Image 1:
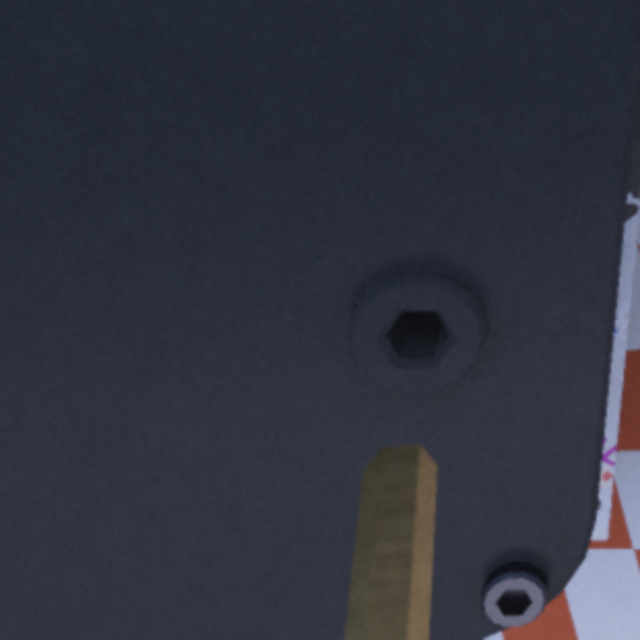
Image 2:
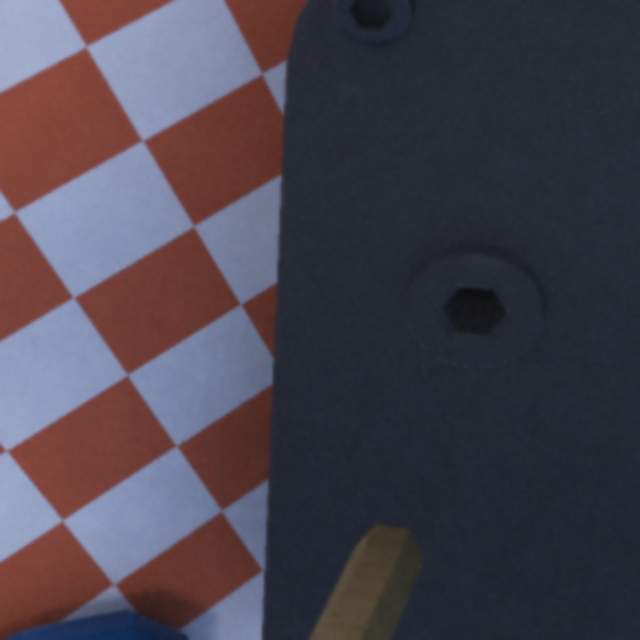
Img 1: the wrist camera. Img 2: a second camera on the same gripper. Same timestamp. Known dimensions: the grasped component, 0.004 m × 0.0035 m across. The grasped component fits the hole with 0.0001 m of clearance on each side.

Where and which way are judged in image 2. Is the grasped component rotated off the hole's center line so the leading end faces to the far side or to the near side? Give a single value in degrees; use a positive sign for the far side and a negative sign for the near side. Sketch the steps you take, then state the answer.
If it were straight, the grasped component would be seen about 47° from end-on
It's seen about 40° from end-on
Its back end leans 47 - 40 = 7° to the near side, so its leading end points to the far side
Answer: 7
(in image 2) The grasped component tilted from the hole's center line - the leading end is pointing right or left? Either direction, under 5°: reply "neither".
right
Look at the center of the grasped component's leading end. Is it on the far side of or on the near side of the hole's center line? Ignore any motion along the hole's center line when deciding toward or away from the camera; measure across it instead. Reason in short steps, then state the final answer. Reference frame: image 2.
Image 2: leading end at x=391, y=551, hole at x=473, y=315
Image 1: leading end at x=400, y=465, hole at x=416, y=338
Let g be the gap along the axis, d the offset away from image 2's camera, and s the offset to the right in image 2
s ≈ -1.3 mm
In image 2 it looks 13.3 mm out along the axis: 0.63 g + 0.78 d + 0.01 s = 13.3
In image 1 it looks 7.0 mm out along the axis: 0.53 g - 0.85 d + 0.05 s = 7.0
Solving: g = 17.7 mm, d = 2.7 mm
Answer: far side
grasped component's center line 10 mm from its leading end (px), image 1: x=389, y=608
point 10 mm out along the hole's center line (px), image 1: x=391, y=424
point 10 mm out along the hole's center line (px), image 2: x=447, y=421
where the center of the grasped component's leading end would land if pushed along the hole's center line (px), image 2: x=446, y=344
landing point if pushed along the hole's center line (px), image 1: x=443, y=306
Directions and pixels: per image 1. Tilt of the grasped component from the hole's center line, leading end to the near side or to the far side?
near side
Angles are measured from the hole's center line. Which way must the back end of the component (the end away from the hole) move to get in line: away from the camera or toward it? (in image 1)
Toward it
